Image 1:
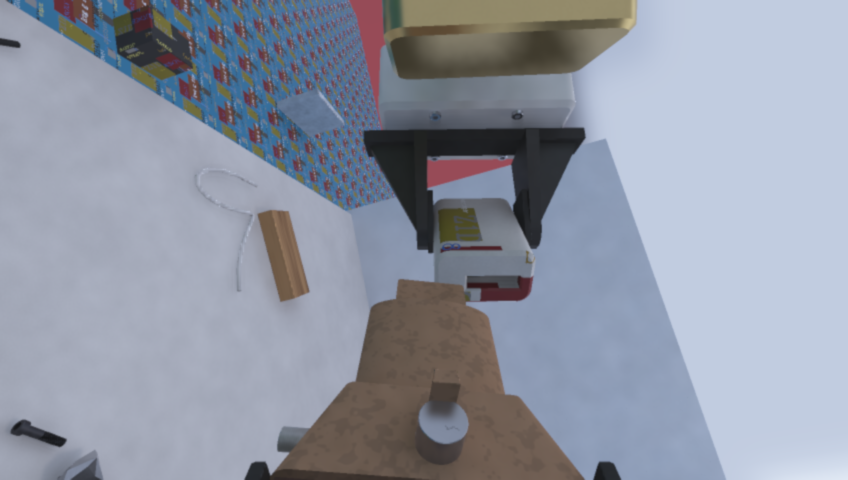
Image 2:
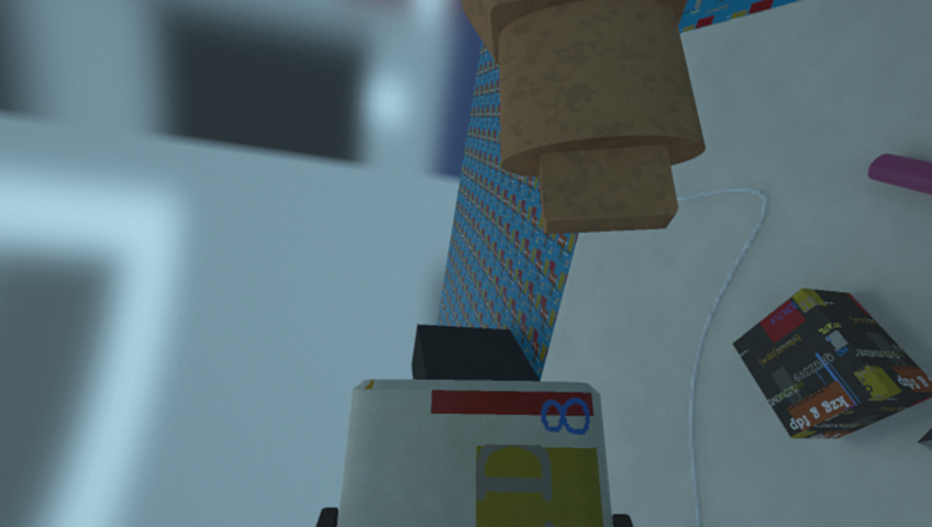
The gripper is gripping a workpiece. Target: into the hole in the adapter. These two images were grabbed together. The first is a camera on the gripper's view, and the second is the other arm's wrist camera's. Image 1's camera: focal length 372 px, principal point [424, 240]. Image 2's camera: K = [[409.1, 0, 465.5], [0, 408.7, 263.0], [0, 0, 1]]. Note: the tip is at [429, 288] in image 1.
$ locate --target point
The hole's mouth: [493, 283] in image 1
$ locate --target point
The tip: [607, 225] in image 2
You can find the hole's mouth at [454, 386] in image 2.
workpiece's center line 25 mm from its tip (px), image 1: [430, 352]
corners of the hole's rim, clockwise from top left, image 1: [467, 277], [521, 276], [519, 289], [466, 289]
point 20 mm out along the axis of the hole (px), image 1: [503, 319]
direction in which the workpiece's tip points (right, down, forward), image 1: [0.01, -0.49, 0.87]
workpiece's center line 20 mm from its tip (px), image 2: [594, 118]
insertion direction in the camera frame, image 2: [-0.02, 0.94, -0.35]
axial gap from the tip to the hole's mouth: 22.8 mm
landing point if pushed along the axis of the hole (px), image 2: [625, 380]
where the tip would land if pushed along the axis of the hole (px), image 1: [429, 249]

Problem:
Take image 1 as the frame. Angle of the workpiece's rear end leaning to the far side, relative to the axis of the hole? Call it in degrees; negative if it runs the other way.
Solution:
0

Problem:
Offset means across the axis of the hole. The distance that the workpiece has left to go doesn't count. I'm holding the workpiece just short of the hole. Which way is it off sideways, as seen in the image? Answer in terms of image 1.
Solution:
Left.

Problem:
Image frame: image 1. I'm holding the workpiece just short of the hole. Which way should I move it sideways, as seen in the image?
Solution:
Right.

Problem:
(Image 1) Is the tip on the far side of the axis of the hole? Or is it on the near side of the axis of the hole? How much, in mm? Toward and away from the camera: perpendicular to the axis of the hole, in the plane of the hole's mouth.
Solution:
near side, 18.1 mm

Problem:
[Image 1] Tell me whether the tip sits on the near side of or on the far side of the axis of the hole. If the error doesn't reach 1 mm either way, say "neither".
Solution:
near side

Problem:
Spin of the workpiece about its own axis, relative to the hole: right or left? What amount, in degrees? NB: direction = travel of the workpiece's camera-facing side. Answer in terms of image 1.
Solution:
right, 7°

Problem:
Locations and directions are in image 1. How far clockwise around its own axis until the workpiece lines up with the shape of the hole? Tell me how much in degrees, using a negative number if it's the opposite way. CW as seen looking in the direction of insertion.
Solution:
-7

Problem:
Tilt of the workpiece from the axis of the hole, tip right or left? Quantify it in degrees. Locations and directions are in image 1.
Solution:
0°
